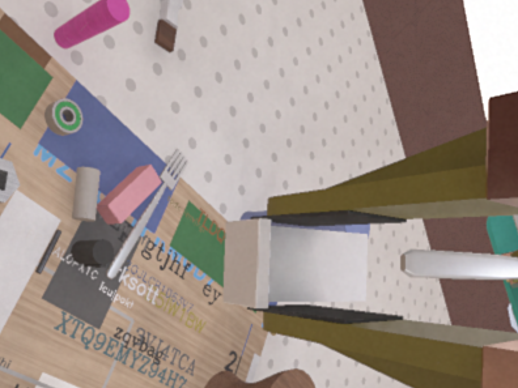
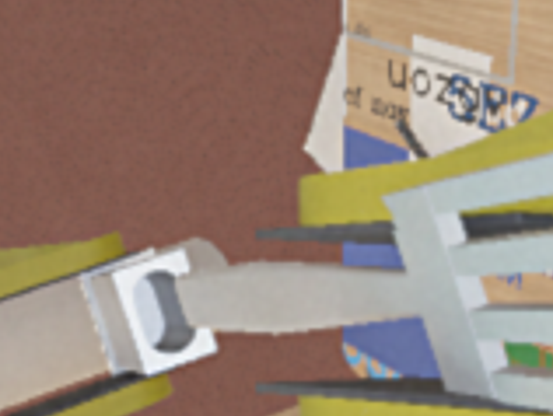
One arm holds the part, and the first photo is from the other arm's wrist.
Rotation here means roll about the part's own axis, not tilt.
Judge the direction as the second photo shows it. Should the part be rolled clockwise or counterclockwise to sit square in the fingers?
Clockwise
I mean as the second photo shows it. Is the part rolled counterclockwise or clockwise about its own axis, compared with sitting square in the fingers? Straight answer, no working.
Counterclockwise
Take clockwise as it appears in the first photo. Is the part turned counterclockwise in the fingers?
No
